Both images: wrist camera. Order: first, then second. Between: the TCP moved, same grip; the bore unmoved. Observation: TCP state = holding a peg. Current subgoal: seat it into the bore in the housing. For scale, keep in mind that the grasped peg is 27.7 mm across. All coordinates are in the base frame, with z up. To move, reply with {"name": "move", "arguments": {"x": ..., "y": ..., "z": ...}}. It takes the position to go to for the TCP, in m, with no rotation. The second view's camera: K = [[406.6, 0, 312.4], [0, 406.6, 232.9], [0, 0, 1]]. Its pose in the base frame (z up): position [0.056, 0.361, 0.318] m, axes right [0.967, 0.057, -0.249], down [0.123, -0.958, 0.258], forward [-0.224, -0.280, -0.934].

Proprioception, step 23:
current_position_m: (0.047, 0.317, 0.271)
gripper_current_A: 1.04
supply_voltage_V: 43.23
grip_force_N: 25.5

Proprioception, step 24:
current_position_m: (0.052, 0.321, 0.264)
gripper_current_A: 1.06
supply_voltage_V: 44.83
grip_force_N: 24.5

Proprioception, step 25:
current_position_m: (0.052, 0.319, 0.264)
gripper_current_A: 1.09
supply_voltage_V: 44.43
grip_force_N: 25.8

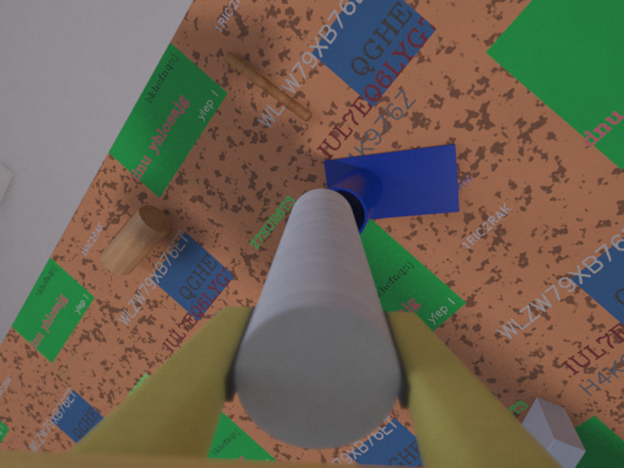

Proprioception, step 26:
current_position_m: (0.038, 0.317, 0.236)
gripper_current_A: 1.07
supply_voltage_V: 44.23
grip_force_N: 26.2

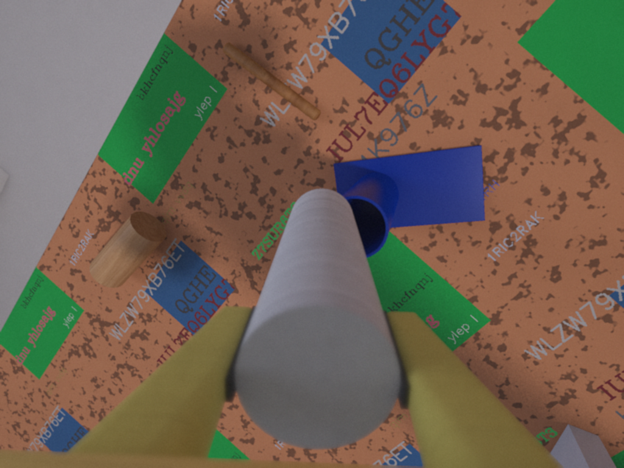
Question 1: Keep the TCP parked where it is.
{"name": "move", "arguments": {"x": 0.038, "y": 0.317, "z": 0.236}}

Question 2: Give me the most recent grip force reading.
26.2 N
